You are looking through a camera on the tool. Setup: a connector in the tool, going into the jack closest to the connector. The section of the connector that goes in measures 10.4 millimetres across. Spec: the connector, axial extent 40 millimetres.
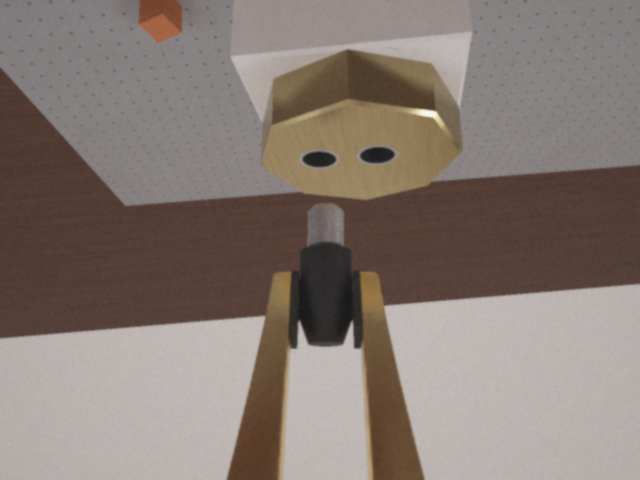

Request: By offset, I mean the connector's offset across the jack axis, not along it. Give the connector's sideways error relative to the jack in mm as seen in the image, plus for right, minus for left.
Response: +1.9 mm
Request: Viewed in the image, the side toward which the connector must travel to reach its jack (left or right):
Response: Left
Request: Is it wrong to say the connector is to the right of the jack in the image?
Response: No
